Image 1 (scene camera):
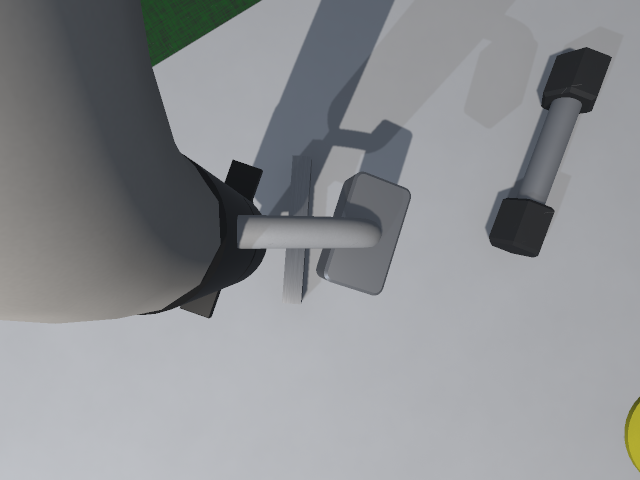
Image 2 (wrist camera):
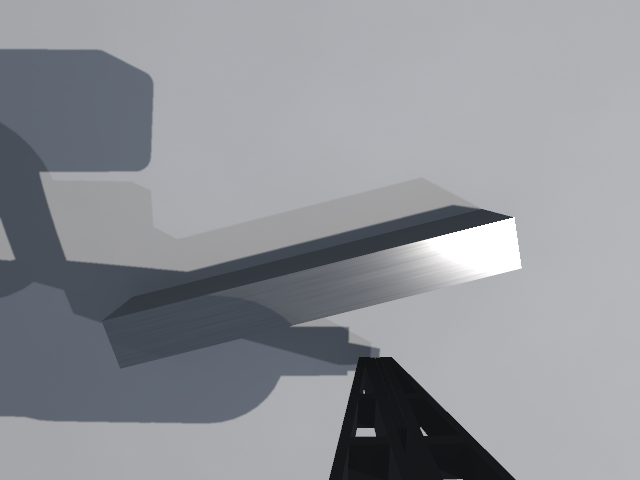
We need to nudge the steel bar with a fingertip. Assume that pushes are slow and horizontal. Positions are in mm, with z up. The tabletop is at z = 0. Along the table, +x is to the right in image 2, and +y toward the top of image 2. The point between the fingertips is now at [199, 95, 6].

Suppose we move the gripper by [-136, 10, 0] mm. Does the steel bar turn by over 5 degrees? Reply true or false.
false
